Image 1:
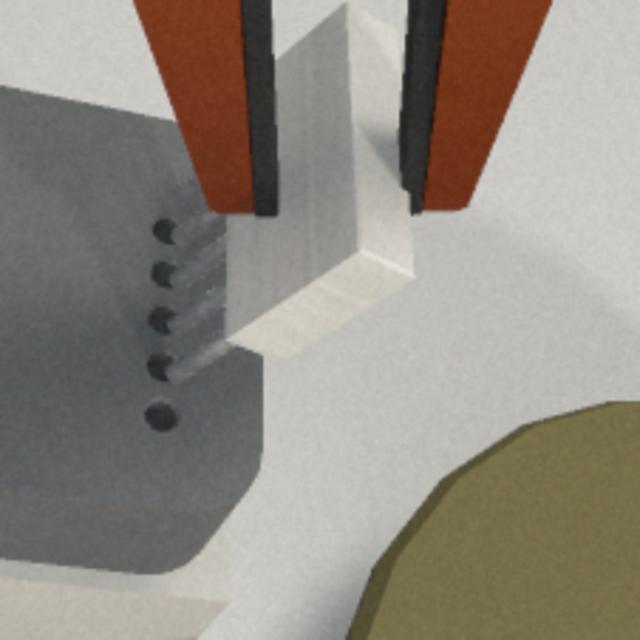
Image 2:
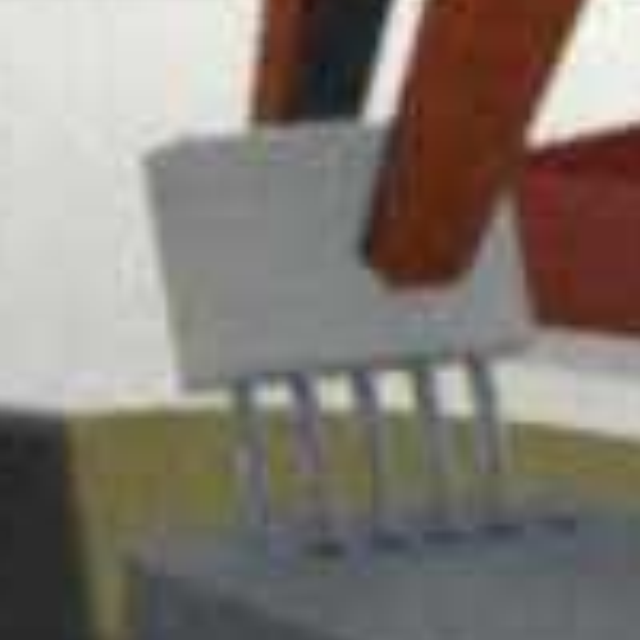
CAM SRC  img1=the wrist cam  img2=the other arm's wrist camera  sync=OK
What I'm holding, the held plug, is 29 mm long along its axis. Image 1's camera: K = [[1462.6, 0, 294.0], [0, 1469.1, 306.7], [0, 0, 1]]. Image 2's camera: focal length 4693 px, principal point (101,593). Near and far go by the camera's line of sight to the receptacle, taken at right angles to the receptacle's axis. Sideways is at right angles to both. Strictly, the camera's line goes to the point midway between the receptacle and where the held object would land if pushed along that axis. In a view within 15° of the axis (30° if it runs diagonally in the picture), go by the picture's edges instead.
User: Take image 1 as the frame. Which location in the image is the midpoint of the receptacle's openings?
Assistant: (165,318)

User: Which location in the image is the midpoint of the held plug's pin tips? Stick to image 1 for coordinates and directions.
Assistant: (177,281)

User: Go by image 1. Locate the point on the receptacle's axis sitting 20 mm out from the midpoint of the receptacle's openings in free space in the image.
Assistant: (227,201)

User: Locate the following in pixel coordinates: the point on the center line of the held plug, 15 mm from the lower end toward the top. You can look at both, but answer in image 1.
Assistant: (275,209)

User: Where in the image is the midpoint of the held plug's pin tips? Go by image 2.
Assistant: (389,530)

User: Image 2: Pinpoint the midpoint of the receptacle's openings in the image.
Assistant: (442,536)

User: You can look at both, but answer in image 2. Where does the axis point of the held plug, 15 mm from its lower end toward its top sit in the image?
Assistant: (352,323)

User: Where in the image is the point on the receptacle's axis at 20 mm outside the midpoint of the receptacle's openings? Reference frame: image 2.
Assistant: (452,258)

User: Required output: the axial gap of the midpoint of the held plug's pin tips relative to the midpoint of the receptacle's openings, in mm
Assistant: 0.6

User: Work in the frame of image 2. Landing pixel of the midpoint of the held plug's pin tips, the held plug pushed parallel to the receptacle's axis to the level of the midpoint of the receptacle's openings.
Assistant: (389,539)

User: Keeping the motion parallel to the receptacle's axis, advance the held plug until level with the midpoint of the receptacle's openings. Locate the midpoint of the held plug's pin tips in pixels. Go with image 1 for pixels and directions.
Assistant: (175,284)

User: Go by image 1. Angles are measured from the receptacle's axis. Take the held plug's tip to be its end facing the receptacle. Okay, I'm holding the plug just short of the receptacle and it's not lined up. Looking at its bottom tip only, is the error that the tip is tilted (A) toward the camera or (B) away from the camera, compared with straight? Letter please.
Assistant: A

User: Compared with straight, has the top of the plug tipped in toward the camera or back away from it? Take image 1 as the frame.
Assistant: It has tipped 8 degrees back away from the camera.

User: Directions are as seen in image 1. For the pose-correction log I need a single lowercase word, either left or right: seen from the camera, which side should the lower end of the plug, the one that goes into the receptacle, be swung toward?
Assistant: right

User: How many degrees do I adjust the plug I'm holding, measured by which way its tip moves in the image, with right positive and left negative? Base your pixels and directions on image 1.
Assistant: 19°

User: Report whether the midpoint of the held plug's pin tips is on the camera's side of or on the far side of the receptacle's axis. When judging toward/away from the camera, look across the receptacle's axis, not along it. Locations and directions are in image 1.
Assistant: Far side

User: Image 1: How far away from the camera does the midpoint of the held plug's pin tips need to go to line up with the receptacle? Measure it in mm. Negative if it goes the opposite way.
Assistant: -4.0
